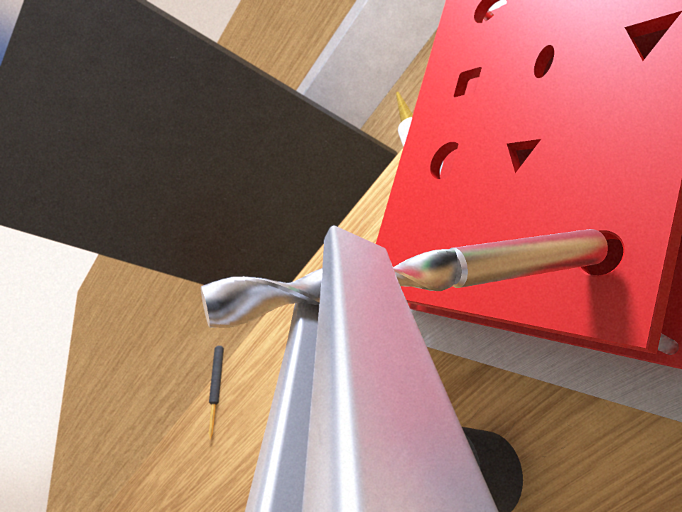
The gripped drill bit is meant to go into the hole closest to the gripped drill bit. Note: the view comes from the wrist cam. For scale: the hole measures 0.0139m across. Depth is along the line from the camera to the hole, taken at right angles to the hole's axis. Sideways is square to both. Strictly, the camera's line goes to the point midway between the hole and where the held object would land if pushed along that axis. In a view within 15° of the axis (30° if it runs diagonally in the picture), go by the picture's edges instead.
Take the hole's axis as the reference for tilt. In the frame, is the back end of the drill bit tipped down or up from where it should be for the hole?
down
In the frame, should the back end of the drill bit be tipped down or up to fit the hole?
up
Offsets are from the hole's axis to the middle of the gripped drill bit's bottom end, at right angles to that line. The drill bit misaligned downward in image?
No
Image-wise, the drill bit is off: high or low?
High
